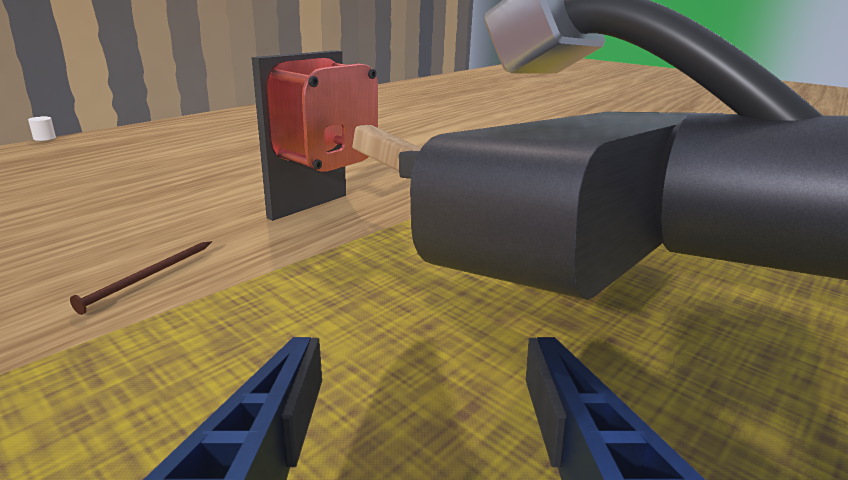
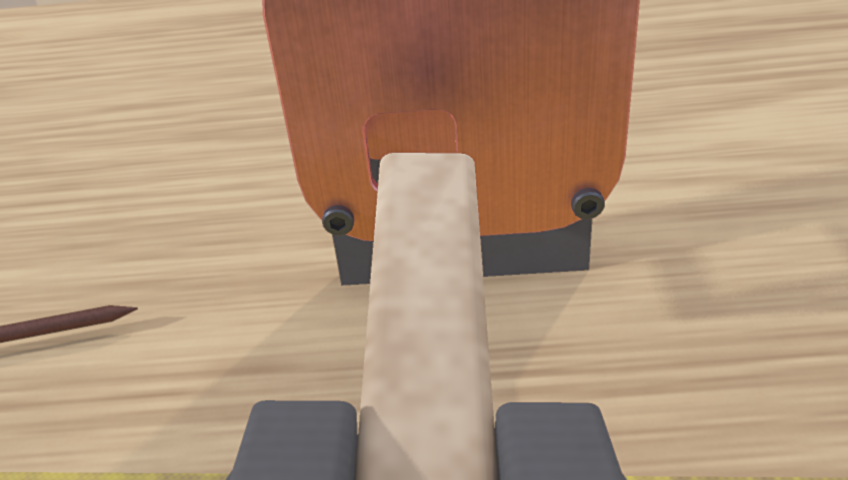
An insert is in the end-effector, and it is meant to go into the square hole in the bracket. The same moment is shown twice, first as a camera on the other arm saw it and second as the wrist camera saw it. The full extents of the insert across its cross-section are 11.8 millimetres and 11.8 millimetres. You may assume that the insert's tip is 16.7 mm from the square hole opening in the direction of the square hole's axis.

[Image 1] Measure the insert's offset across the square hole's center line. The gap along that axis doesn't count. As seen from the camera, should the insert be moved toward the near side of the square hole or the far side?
near
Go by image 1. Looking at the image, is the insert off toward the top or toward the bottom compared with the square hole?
It's off toward the top of the image.
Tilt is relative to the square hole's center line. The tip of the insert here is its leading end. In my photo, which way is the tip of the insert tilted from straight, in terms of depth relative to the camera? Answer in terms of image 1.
Toward the camera
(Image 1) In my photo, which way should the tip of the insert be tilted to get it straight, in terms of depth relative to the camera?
Away from the camera
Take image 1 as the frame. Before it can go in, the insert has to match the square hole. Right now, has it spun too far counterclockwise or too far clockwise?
clockwise
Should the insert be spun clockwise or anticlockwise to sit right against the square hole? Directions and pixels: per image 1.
anticlockwise
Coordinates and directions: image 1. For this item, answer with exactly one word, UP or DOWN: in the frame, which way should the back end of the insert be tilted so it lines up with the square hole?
UP
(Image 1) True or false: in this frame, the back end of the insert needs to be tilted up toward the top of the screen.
True
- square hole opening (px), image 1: (335, 138)
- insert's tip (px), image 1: (361, 136)
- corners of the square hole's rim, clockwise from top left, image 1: (324, 127), (344, 123), (345, 148), (325, 153)
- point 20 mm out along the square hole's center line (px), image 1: (362, 146)
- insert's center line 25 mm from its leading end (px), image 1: (398, 154)
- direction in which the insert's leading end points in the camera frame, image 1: [-0.75, -0.43, 0.50]
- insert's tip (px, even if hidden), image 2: (426, 187)
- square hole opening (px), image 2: (411, 153)
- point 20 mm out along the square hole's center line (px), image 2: (409, 227)
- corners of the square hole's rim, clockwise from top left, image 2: (362, 116), (453, 109), (458, 188), (373, 194)
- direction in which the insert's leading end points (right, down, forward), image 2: [0.01, -0.69, 0.73]
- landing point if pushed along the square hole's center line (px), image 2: (426, 129)
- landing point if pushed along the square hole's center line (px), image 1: (338, 130)
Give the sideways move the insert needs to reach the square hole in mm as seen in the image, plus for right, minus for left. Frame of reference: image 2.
-2 mm
